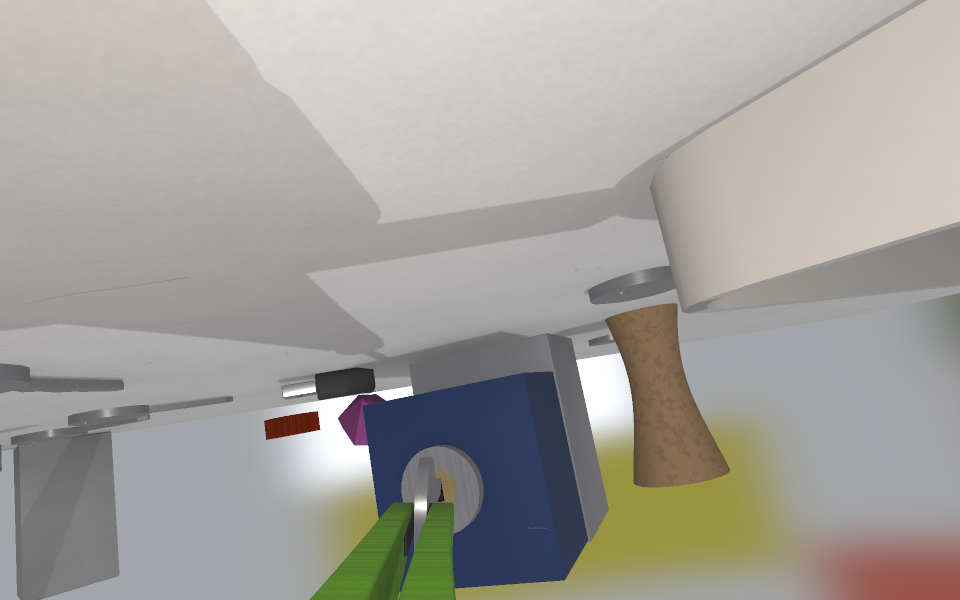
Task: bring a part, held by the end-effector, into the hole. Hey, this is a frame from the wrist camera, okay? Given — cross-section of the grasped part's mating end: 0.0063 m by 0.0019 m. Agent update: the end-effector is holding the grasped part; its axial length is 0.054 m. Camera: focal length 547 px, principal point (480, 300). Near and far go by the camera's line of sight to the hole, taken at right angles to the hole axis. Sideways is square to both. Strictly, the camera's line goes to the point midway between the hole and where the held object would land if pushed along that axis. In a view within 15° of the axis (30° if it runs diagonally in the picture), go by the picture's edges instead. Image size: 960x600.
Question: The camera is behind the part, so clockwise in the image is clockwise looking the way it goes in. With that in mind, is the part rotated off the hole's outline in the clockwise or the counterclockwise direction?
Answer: It's rotated off in the clockwise direction.

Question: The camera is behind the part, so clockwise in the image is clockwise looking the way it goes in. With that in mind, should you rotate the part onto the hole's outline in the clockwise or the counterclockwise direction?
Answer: Rotate it in the counterclockwise direction.

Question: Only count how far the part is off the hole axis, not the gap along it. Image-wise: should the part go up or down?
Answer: Down

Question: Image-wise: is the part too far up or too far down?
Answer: Too far up

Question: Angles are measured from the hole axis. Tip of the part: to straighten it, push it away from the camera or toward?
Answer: Toward

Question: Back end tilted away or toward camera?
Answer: toward

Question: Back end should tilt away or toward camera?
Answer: away
